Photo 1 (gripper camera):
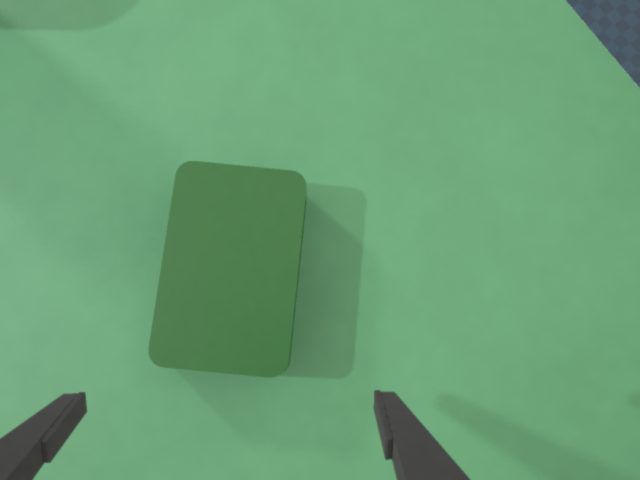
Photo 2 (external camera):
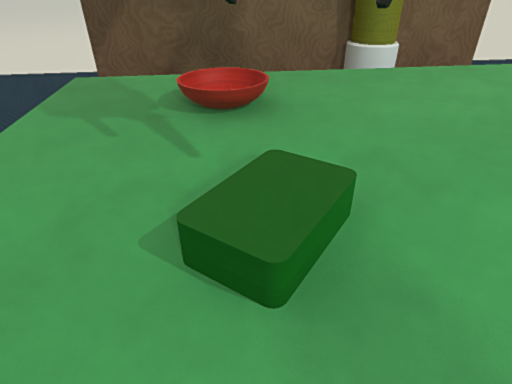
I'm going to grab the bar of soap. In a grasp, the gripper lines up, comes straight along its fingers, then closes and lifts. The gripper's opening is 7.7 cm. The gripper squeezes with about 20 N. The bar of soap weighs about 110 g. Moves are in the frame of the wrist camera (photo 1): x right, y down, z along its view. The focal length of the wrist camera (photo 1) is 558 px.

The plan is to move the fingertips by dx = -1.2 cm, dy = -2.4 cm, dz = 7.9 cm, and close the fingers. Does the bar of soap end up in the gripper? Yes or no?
No

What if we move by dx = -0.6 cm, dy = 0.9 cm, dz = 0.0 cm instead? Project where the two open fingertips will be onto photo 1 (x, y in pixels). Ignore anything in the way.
(64, 435) and (351, 433)

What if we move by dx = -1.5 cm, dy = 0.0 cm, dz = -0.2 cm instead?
(27, 403) and (318, 401)

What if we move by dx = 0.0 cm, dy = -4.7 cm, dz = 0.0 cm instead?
(86, 227) and (373, 228)

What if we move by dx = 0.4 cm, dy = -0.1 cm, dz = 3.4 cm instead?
(140, 369) and (374, 368)
